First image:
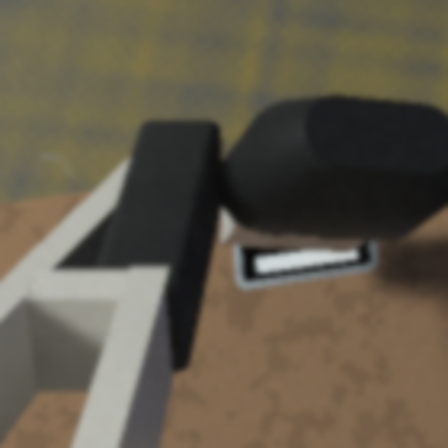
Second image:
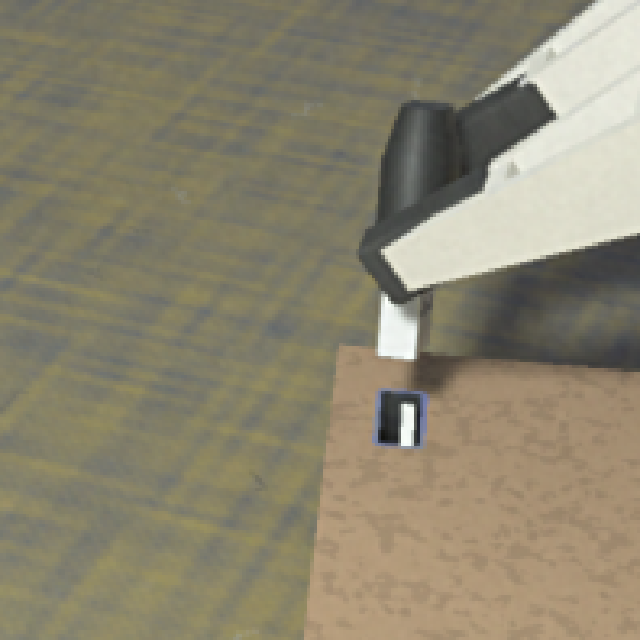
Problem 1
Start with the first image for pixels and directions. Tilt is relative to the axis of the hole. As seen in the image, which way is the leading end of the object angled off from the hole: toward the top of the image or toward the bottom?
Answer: bottom
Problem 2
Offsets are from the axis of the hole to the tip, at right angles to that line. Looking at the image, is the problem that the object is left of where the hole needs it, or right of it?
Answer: It's left of it.
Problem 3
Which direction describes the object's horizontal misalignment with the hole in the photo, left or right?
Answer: Left
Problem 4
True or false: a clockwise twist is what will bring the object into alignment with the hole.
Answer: False
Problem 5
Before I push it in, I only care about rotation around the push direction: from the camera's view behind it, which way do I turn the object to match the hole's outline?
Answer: Counterclockwise
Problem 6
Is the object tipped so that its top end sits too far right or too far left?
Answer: right
